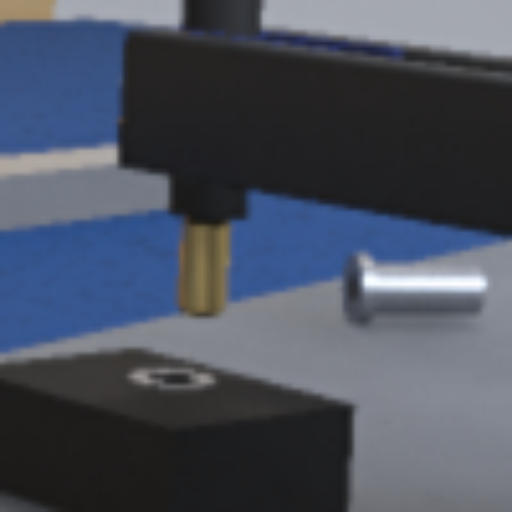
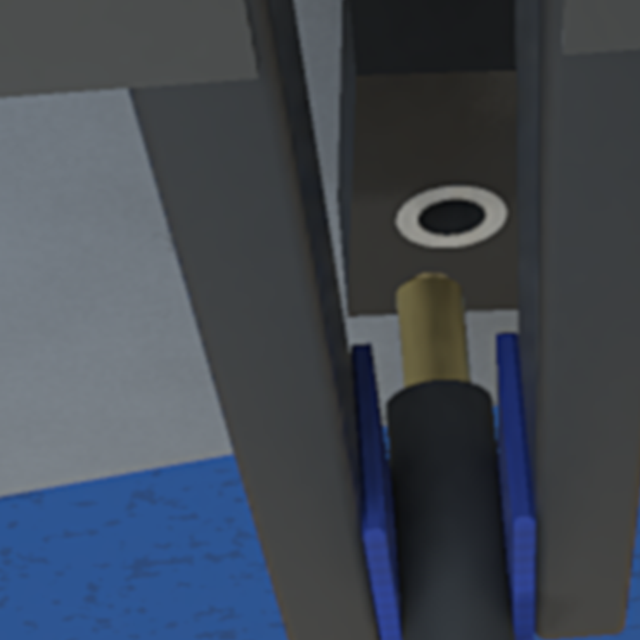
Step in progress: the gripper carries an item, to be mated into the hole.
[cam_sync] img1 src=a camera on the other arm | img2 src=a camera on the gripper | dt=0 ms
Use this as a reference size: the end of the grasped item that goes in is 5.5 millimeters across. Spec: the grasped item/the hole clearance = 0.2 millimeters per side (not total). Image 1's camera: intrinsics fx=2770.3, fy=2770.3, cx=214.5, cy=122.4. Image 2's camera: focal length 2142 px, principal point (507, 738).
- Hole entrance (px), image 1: (172, 378)
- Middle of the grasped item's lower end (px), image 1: (200, 314)
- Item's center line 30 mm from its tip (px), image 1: (219, 42)
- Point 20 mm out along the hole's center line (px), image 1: (181, 197)
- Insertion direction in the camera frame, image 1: [-0.05, 0.99, 0.10]
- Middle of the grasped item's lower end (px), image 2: (429, 285)
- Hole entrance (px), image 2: (451, 217)
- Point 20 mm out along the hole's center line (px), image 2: (474, 432)
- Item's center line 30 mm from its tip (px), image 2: (457, 624)
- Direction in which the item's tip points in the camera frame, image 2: [-0.08, -0.94, 0.32]
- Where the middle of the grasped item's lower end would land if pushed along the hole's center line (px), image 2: (421, 210)
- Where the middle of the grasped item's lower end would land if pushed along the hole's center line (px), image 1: (197, 378)
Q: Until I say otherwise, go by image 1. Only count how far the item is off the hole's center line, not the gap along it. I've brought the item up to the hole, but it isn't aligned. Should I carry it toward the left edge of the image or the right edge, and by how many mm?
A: The left edge, 3 mm
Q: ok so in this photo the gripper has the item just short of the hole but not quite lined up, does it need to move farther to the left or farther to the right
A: farther to the left
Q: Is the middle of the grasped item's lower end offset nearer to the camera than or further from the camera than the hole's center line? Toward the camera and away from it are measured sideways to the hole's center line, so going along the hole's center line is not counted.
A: Further
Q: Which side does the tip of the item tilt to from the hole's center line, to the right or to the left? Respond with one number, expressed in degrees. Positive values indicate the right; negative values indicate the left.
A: -1
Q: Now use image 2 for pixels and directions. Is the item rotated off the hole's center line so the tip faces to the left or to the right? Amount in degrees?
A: Right, 1 deg
